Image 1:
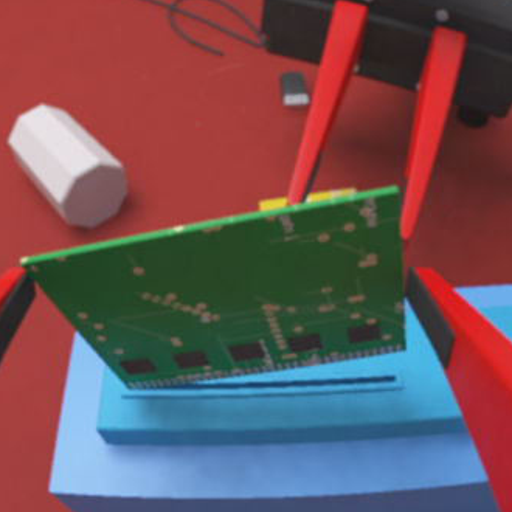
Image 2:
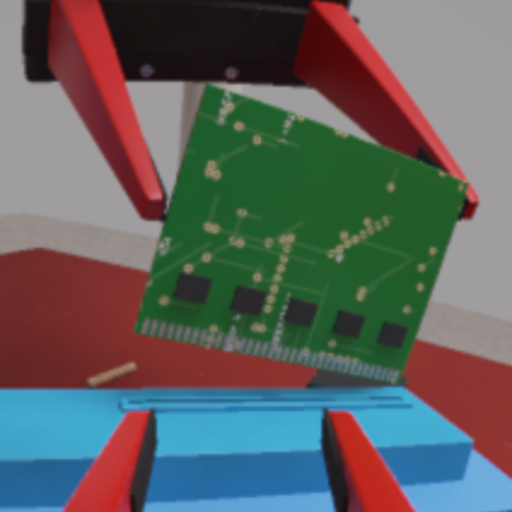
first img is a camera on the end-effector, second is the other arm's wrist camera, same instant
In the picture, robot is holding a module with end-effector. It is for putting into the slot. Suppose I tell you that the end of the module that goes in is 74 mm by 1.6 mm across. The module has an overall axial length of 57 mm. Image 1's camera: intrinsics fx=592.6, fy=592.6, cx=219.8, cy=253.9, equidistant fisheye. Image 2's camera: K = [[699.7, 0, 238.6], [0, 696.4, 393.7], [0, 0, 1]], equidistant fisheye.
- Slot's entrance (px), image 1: [261, 384]
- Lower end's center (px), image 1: [262, 371]
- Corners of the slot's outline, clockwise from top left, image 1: [132, 383], [392, 375], [393, 382], [131, 390]
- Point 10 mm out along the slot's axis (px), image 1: [260, 367]
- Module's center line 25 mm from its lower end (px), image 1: [238, 320]
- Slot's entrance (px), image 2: [276, 399]
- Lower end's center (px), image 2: [278, 360]
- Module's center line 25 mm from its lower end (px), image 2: [310, 263]
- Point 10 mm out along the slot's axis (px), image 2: [282, 362]
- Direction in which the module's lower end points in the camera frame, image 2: [-0.29, 0.91, 0.29]
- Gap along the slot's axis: 10.1 mm
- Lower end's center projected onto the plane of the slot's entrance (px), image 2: [272, 398]
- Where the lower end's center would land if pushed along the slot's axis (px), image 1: [263, 388]
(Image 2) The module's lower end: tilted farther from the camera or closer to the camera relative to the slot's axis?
Closer
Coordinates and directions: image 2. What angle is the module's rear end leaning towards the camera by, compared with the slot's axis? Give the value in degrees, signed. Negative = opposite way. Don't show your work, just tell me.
-5
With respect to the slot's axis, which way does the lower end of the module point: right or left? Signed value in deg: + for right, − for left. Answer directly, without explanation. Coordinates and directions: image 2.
-9
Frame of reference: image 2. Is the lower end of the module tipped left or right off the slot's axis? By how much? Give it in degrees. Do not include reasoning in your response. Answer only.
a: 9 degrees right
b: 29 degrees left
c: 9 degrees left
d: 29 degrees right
c
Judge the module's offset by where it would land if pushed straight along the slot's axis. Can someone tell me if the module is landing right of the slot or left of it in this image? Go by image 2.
It's landing left of it.
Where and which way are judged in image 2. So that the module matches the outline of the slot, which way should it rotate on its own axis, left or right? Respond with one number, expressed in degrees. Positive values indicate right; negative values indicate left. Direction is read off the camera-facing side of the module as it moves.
-1
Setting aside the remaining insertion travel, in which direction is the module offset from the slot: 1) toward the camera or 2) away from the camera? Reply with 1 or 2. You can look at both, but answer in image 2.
2
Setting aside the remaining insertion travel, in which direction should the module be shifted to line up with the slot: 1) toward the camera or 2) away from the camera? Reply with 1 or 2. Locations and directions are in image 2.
1
